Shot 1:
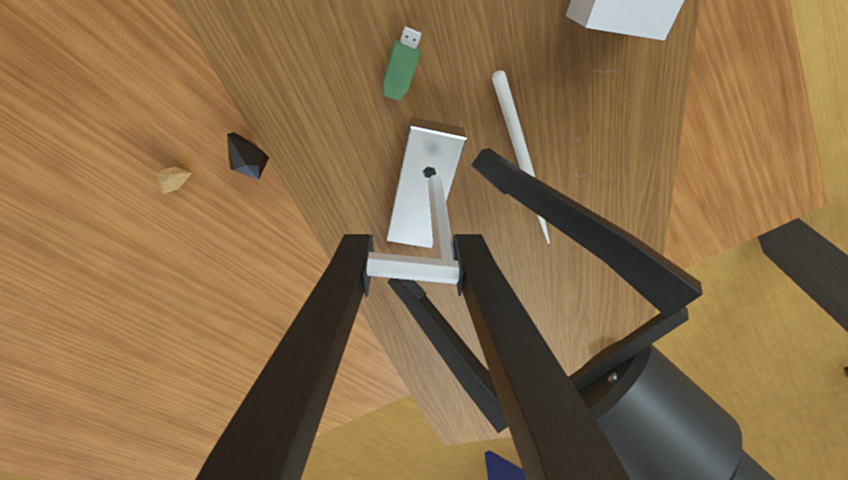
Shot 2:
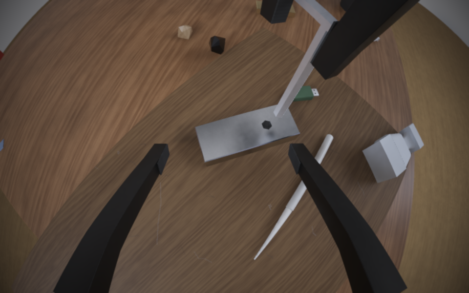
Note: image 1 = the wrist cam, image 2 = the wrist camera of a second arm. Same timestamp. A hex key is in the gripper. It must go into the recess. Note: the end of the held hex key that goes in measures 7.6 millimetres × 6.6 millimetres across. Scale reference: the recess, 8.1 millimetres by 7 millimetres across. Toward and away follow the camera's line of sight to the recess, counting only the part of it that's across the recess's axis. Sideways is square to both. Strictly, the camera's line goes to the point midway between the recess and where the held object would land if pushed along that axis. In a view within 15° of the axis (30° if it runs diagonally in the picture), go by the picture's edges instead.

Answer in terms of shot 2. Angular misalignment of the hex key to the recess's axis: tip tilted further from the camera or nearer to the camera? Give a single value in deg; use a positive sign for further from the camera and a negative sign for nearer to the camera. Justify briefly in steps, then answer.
If it were straight, the hex key would be seen about 32° from end-on
It's seen about 37° from end-on
Its tail end leans 37 - 32 = 5° further from the camera, so its tip points nearer to the camera
Answer: -5

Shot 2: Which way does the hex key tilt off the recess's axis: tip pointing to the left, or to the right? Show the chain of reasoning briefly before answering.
Tip at (278, 113)
50 mm back along its center line: (309, 62)
If it were straight, that would be at (299, 63)
The difference has a component of 8.5 px to the right
At about 2.08 px/mm, that's 8.5 / 2.08 = 4.1 mm
Its tail end leans asin(4.1 / 50) = 5° that way, so its tip points to the left
Answer: Left

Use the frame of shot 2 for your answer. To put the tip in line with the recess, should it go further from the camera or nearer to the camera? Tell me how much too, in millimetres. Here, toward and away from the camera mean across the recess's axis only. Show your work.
Shot 2: tip at (278, 113), recess at (266, 124)
Shot 1: tip at (435, 181), recess at (429, 172)
Let g be the gap along the axis, d the offset away from shot 2's camera, and s the offset to the right in shot 2
s ≈ 4.6 mm
In shot 2 it looks 10.0 mm out along the axis: 0.46 g + 0.89 d - 0.03 s = 10.0
In shot 1 it looks 4.5 mm out along the axis: 0.49 g - 0.74 d - 0.47 s = 4.5
Solving: g = 17.3 mm, d = 2.5 mm
Answer: Nearer, 2.5 mm

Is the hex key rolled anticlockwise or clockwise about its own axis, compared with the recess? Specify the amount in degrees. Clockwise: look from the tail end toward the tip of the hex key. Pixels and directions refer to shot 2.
Anticlockwise, 5 degrees

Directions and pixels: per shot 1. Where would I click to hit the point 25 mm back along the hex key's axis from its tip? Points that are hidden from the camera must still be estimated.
(437, 204)

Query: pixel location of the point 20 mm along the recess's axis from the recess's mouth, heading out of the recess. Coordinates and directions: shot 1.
(430, 192)

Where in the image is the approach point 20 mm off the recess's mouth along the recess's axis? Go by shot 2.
(271, 111)

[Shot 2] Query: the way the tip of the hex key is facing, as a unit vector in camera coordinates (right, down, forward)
[-0.13, 0.37, 0.92]

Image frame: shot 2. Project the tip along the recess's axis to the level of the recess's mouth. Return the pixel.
(273, 124)

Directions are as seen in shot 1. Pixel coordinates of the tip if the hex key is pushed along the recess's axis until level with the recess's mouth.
(433, 164)
